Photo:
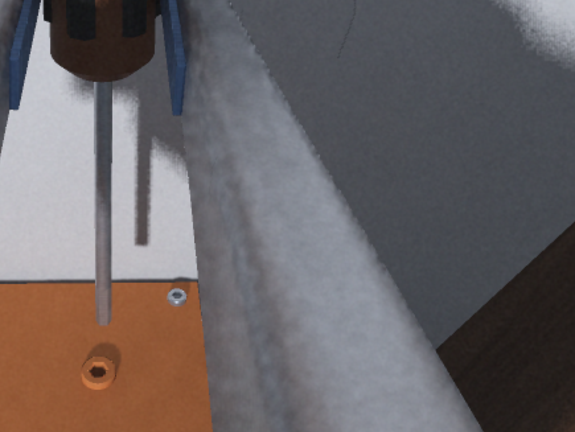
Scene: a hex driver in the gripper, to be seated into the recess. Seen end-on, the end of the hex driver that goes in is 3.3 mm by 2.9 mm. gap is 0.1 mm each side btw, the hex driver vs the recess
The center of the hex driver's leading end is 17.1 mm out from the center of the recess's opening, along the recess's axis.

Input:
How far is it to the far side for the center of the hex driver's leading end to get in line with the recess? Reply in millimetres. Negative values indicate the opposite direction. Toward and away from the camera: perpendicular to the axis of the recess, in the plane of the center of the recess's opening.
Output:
2.6
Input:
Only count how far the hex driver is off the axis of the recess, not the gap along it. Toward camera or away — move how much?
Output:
2.6 mm away from the camera.
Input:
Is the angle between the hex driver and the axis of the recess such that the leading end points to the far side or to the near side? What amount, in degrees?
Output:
0°
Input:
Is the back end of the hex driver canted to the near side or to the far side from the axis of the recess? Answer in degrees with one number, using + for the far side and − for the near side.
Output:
0
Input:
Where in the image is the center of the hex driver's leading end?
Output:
[103, 320]
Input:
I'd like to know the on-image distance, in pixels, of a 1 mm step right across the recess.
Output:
4.6
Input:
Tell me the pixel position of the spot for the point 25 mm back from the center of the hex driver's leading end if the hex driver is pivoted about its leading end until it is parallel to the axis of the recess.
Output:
[104, 225]
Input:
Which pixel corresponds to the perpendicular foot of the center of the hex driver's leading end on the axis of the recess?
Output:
[98, 311]
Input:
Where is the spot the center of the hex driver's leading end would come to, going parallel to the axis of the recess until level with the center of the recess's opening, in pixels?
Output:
[103, 379]
